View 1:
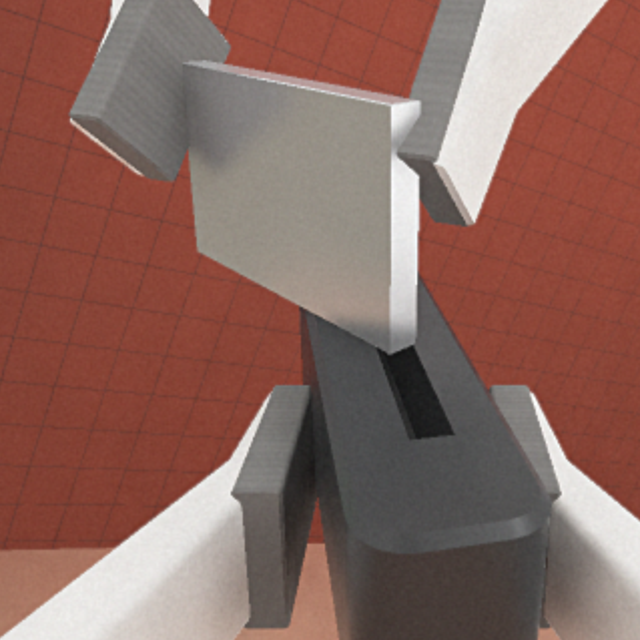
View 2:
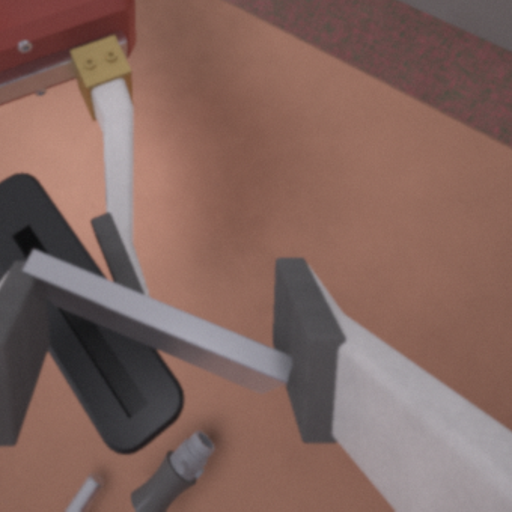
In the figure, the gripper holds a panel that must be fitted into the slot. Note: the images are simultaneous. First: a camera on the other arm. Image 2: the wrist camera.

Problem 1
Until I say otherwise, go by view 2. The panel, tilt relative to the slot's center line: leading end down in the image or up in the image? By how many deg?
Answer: 0 degrees

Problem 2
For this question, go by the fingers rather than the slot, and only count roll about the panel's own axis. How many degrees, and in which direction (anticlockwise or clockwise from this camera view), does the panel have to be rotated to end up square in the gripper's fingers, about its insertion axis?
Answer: 23°, anticlockwise

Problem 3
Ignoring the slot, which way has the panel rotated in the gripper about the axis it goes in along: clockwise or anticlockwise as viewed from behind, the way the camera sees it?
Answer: clockwise

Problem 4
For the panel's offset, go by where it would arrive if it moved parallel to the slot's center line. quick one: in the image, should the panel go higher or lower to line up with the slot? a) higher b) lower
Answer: a

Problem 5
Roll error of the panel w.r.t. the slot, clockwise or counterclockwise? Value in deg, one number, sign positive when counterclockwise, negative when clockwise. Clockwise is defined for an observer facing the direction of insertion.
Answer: 31

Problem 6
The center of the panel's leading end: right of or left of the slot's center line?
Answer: Right

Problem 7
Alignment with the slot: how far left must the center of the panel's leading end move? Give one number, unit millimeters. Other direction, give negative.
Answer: 23

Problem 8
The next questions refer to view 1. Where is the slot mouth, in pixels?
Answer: (388, 332)

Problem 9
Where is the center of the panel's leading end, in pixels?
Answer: (292, 292)

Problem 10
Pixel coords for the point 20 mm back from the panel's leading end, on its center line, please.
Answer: (287, 186)

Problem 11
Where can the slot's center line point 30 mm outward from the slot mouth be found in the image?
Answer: (389, 153)

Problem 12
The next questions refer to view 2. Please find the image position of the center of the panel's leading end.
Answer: (158, 338)

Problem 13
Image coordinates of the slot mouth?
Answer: (75, 314)

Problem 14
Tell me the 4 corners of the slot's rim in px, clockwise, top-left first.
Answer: (11, 235), (29, 224), (148, 403), (129, 418)

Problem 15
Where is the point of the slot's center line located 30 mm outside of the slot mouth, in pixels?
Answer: (55, 290)

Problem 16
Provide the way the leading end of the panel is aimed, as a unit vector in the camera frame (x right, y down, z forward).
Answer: [0.01, 0.44, 0.90]

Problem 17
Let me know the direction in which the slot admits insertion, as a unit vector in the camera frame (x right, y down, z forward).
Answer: [0.01, 0.44, 0.90]

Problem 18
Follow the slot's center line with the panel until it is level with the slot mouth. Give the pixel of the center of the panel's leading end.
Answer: (158, 338)

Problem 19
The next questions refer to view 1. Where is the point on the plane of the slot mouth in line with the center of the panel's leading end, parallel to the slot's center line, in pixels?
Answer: (292, 292)

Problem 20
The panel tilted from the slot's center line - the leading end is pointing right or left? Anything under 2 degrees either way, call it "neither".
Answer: neither

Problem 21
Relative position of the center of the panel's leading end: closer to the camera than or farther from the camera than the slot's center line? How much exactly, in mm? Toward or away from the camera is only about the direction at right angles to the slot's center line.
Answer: 17 mm farther

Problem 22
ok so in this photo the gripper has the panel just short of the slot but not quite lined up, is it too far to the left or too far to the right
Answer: too far to the left

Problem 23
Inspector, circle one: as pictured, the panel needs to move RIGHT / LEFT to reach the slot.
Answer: Right
